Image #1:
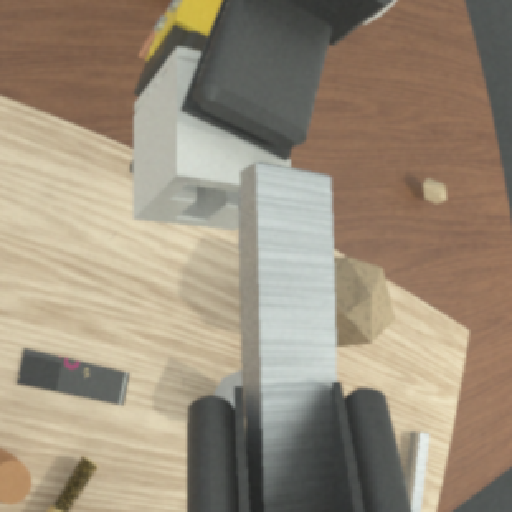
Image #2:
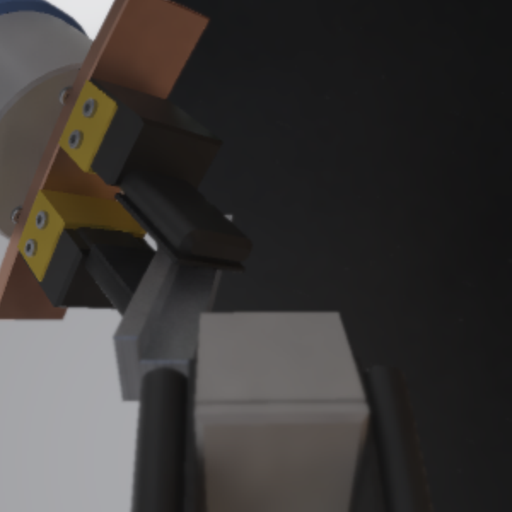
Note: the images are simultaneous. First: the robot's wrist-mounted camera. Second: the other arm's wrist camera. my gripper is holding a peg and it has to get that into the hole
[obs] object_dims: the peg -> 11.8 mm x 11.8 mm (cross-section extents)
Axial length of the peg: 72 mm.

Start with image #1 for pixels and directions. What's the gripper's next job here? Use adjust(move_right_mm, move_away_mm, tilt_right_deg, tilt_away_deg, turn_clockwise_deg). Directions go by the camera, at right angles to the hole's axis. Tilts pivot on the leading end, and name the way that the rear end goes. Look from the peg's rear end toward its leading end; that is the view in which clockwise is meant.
adjust(-9.3, 14.4, 1, -6, -1)
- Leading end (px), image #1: (270, 178)
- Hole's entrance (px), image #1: (209, 206)
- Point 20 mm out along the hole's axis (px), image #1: (212, 325)
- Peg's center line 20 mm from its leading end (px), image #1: (274, 319)
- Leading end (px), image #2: (154, 371)
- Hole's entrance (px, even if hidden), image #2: (268, 369)
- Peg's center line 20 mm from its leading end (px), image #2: (175, 313)
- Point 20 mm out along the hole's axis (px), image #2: (261, 307)
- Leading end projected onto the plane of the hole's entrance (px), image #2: (153, 378)
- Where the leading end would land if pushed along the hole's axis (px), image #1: (270, 167)
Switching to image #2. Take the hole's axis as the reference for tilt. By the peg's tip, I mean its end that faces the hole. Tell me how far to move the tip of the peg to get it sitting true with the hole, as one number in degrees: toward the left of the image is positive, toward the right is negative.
-5.7°
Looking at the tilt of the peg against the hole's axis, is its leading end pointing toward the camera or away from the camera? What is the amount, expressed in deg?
1.7 degrees toward
